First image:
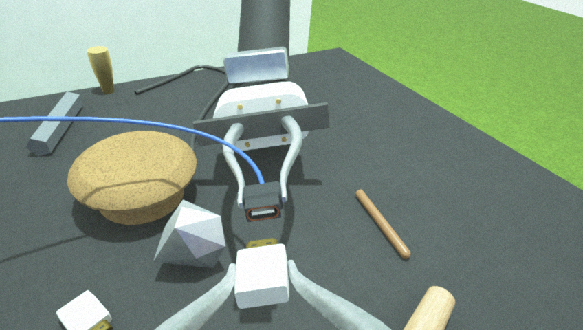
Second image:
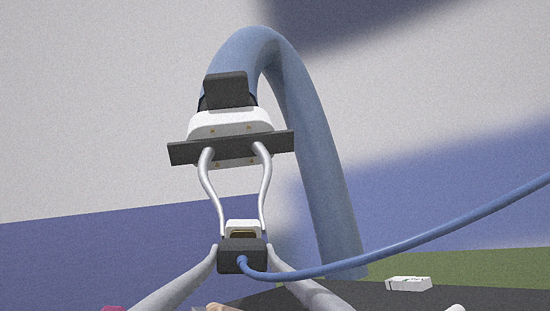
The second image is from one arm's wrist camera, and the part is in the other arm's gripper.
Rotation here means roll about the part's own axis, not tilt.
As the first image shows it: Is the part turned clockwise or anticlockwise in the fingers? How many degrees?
anticlockwise, 8 degrees
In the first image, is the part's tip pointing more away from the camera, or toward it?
away
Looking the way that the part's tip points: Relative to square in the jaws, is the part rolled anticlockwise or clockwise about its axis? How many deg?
anticlockwise, 8 degrees
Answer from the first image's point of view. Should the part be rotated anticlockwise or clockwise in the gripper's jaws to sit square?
clockwise
